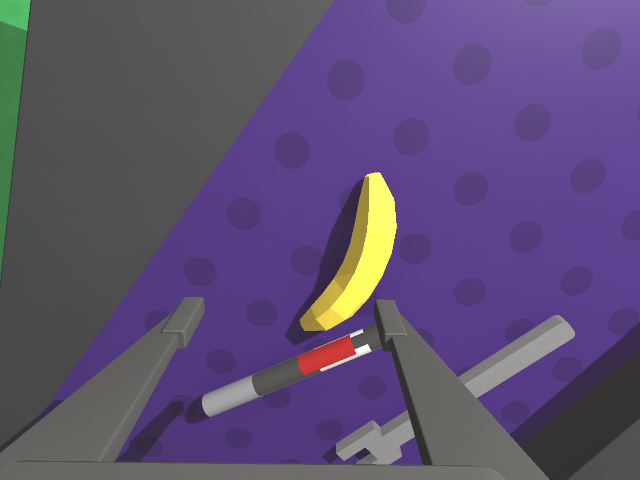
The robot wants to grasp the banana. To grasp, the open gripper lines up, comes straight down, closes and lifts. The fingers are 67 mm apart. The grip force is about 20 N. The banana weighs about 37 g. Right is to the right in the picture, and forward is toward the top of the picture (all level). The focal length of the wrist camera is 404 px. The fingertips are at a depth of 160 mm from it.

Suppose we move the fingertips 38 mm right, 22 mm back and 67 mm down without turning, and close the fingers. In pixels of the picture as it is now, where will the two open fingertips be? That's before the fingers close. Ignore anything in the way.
(306, 281) and (423, 283)

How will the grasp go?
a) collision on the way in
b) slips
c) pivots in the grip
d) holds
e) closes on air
e
